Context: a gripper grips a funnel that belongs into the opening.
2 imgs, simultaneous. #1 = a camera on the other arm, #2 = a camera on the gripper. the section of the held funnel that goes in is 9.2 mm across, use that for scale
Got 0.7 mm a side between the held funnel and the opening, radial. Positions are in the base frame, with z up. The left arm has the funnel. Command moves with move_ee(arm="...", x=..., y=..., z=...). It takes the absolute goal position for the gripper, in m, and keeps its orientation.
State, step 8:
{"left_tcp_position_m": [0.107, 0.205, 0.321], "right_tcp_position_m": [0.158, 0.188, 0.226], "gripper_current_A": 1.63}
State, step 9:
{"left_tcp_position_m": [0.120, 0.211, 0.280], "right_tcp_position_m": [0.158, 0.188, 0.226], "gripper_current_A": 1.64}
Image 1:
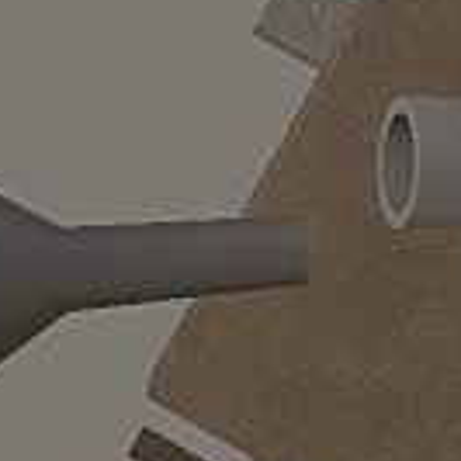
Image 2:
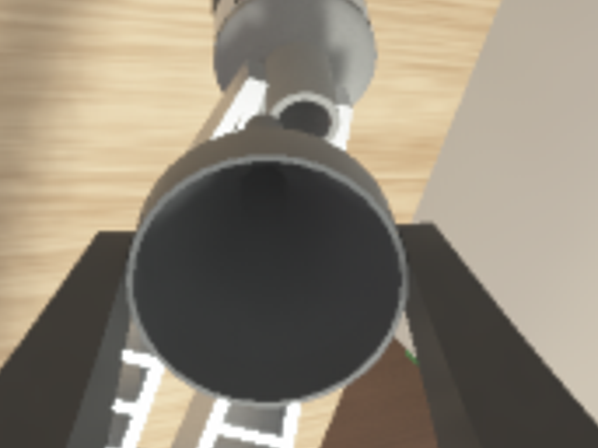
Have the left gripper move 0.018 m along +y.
move_ee(arm="left", x=0.120, y=0.229, z=0.280)

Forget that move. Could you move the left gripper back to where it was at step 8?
move_ee(arm="left", x=0.107, y=0.205, z=0.321)
